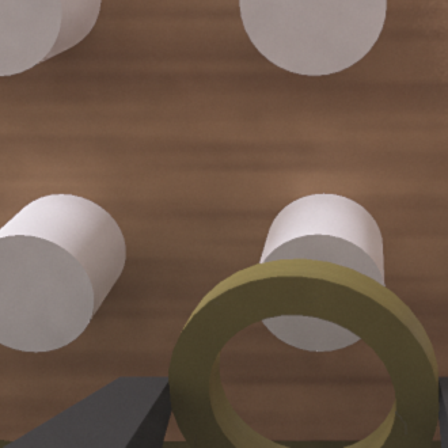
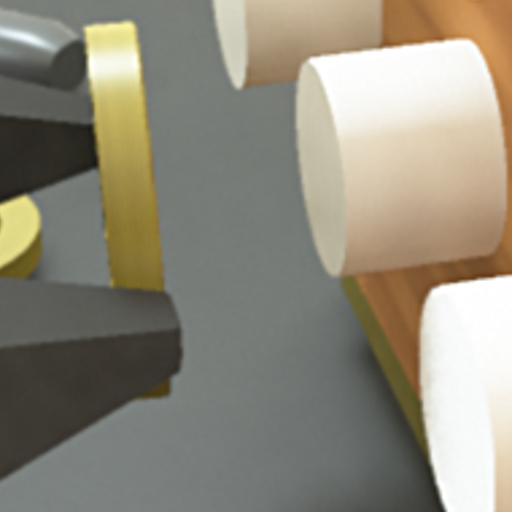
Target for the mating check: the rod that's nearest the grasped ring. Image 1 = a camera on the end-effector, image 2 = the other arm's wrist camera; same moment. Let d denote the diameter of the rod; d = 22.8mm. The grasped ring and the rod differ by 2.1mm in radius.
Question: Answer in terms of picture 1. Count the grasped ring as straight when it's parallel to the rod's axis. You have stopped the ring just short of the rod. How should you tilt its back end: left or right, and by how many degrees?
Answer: Right, 5.5°
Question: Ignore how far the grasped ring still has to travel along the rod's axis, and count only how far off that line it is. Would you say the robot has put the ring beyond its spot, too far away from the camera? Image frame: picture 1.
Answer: Yes
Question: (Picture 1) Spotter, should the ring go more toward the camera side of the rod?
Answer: Yes
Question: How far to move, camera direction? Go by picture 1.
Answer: 2.7 mm toward the camera.
